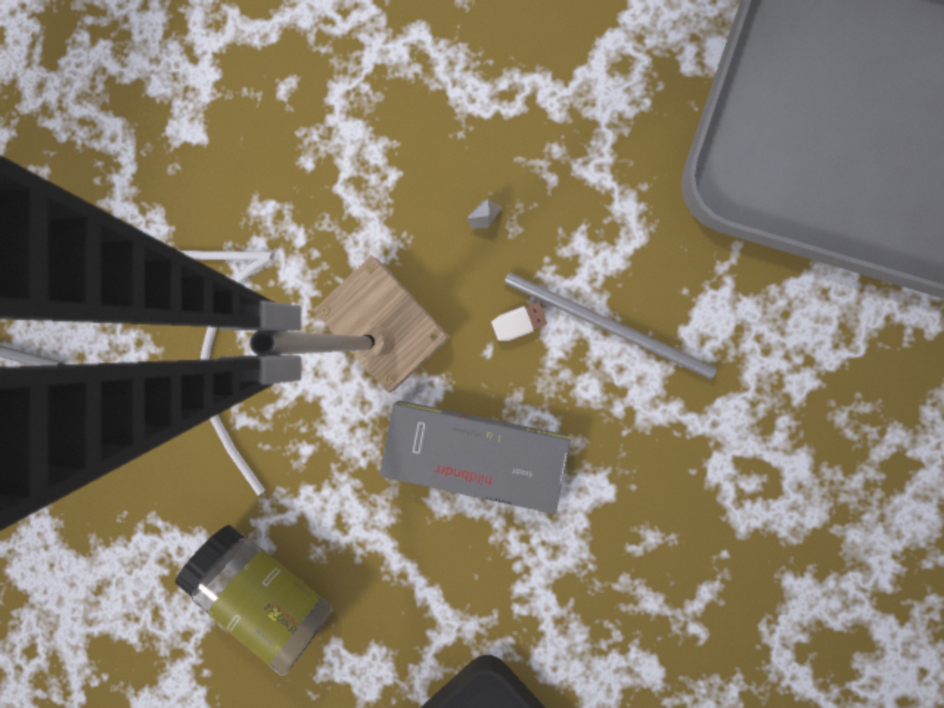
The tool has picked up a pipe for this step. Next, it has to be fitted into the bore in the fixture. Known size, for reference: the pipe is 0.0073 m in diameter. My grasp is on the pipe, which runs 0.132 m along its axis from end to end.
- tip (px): (365, 343)
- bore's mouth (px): (367, 341)
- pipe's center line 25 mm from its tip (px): (353, 343)
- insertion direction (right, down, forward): [0.09, 0.00, 1.00]
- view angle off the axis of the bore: 15.8°
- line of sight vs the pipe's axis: 12.4°
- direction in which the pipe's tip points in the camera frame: [0.03, 0.00, 1.00]
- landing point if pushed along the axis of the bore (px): (366, 343)
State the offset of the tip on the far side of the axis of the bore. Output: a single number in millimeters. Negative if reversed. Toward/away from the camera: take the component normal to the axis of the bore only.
0.9
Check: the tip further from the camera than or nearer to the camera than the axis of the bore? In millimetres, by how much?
0.9 mm further
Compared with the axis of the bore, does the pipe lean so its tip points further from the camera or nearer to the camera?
further
